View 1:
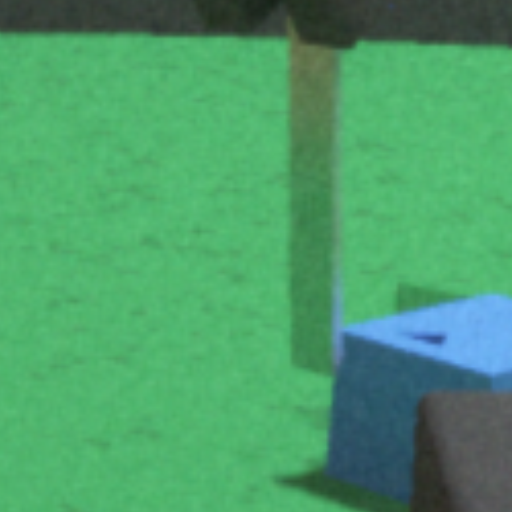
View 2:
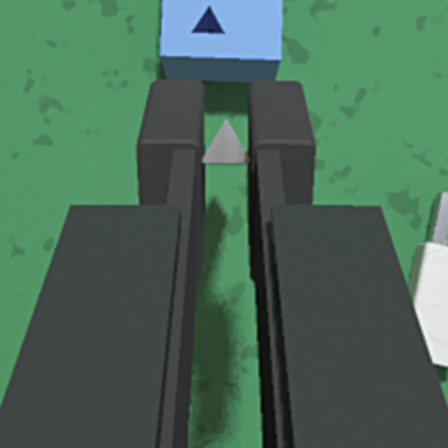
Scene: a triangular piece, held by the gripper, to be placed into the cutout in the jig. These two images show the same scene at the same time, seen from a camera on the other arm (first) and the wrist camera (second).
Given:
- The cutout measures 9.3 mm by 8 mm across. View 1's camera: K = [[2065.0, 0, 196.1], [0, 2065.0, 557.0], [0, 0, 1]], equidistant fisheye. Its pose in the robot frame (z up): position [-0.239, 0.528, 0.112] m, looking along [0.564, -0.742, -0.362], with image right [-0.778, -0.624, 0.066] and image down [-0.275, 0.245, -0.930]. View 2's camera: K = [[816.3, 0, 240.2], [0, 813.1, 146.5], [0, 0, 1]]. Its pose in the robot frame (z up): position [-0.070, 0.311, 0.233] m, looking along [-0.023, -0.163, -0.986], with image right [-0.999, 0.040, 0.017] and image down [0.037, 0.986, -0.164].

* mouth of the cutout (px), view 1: [429, 338]
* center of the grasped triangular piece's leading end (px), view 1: [321, 367]
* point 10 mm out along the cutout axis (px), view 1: [435, 279]
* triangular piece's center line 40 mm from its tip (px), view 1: [321, 110]
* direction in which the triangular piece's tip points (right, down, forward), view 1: [0.02, 0.89, 0.46]
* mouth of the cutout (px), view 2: [208, 23]
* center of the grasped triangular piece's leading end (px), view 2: [226, 156]
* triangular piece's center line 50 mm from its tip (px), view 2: [226, 151]
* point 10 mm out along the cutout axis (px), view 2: [207, 11]
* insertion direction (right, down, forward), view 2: [-0.02, 0.16, 0.99]
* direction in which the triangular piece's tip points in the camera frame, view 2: [-0.02, 0.03, 1.00]
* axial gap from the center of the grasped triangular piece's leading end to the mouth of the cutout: 2 mm
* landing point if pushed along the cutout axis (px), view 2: [226, 157]
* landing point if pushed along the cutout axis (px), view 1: [320, 381]
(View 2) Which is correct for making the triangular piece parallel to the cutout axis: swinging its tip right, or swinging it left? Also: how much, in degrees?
0°
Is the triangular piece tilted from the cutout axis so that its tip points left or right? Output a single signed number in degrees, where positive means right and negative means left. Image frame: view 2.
0
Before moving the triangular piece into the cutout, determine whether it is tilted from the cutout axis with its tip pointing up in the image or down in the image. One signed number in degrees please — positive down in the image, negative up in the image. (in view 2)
-8
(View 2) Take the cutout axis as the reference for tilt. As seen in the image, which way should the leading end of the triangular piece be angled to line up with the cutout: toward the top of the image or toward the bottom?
bottom
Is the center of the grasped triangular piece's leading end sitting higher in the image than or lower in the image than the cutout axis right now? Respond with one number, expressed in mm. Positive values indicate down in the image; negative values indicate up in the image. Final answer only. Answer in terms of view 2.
36
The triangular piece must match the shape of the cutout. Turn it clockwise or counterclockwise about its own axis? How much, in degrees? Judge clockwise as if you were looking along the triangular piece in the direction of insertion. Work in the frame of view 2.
clockwise, 2°
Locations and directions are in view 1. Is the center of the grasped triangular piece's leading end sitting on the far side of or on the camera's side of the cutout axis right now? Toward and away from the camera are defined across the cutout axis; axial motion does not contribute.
camera's side
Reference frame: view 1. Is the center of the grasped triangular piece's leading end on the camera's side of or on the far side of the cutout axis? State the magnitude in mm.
camera's side, 32 mm
